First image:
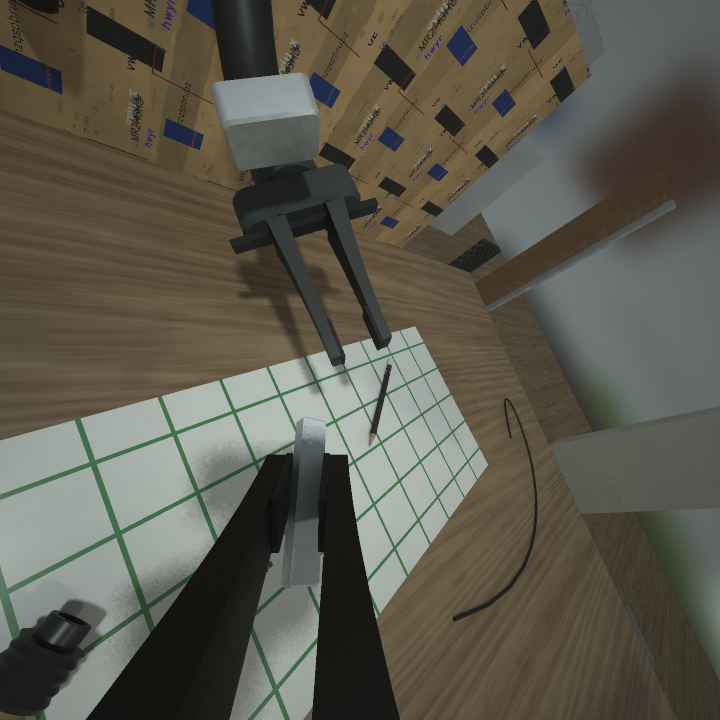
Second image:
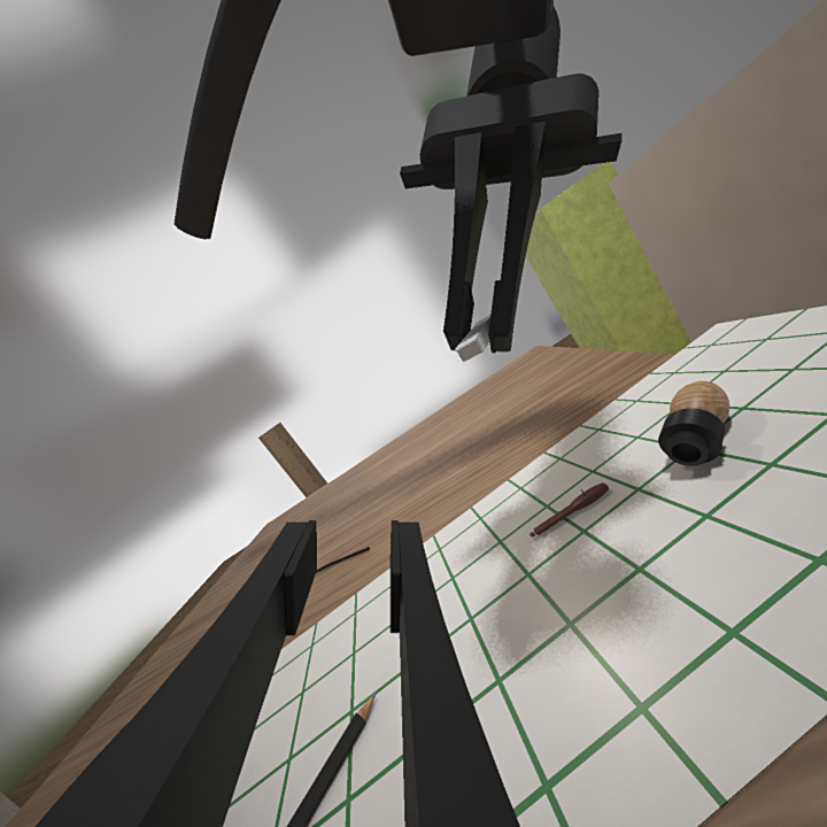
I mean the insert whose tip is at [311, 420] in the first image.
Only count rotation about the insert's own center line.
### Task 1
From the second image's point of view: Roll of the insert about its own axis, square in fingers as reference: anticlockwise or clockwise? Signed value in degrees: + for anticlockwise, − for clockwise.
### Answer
31
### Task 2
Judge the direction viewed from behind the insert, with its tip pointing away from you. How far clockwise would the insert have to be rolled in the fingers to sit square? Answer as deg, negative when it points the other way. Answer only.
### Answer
-31
